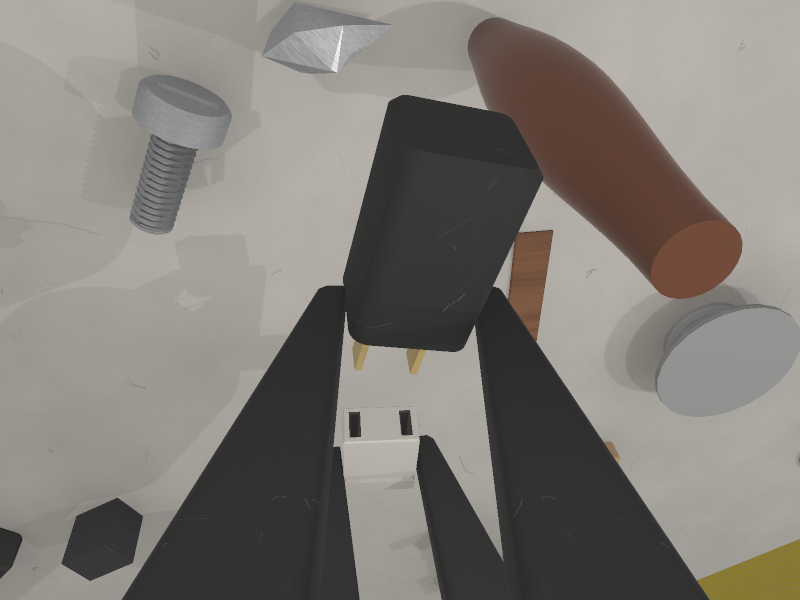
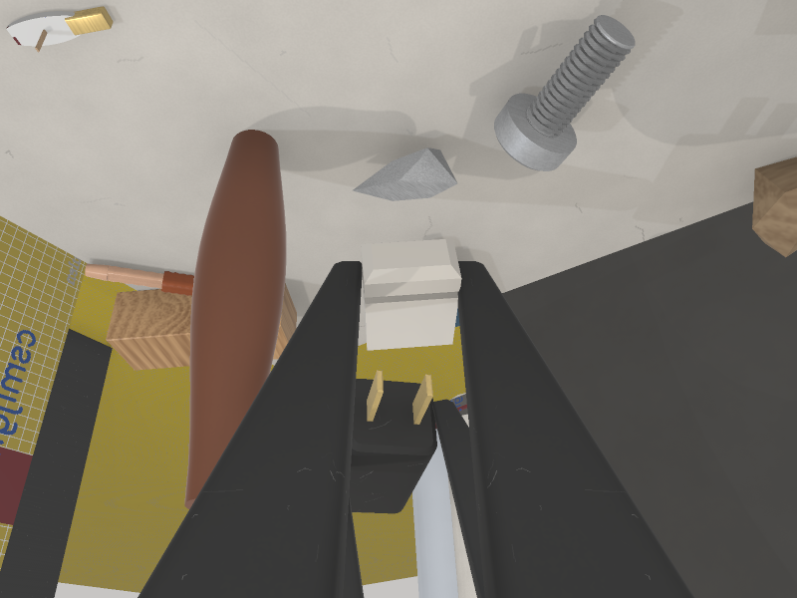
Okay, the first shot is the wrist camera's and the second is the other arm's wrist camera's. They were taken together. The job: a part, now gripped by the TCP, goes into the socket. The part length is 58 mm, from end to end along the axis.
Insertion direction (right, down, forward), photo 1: [-0.06, 0.74, 0.67]
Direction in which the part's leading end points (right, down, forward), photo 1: [-0.25, 0.73, 0.64]
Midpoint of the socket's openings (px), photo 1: [380, 423]
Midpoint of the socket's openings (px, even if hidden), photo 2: [407, 328]
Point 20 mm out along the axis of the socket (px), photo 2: [405, 377]
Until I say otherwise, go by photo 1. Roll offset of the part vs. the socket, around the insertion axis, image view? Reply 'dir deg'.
ccw 3
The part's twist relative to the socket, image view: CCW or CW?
CCW
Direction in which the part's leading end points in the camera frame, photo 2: [0.21, -0.64, -0.74]
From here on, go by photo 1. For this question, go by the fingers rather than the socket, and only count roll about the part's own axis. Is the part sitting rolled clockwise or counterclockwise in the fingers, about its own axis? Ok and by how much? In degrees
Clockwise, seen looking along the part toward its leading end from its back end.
Counterclockwise, 8°
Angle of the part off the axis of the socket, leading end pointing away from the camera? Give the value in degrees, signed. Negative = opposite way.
-1
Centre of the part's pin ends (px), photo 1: [383, 362]
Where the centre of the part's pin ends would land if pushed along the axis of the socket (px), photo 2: [407, 328]
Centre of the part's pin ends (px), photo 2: [405, 382]
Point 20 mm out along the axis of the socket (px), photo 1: [383, 370]
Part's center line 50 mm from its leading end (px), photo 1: [451, 172]
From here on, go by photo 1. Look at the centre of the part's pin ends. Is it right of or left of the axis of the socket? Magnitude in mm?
0.0 mm
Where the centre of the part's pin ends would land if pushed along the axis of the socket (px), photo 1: [380, 423]
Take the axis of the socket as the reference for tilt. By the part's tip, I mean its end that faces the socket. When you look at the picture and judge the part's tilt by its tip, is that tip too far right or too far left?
The tip is too far left.
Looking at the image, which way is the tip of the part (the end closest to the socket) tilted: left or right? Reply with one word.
left
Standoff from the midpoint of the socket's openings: 22.5 mm
